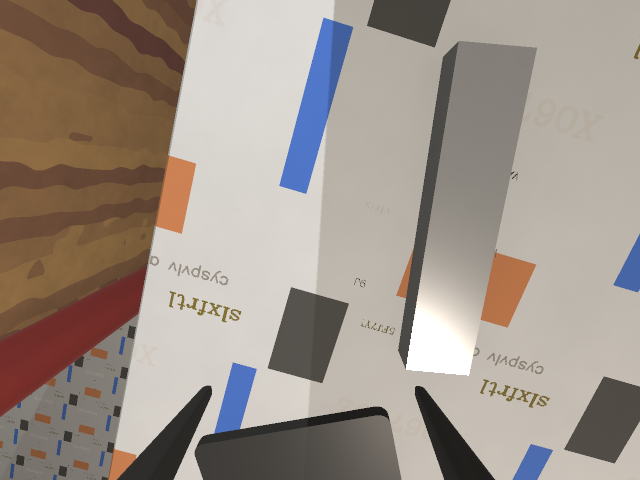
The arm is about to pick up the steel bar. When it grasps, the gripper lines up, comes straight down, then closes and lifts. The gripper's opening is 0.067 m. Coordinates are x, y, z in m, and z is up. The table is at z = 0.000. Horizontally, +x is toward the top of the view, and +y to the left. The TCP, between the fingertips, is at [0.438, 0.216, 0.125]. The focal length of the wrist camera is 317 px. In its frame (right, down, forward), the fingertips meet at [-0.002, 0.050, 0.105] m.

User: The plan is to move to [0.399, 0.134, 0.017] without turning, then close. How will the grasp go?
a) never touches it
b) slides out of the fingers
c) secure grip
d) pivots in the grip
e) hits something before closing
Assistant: d

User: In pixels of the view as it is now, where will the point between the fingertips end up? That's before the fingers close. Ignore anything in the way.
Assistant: [439, 335]

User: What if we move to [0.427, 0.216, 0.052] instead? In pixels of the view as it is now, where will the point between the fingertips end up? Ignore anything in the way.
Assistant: [318, 320]

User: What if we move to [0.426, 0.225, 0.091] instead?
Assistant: [295, 361]
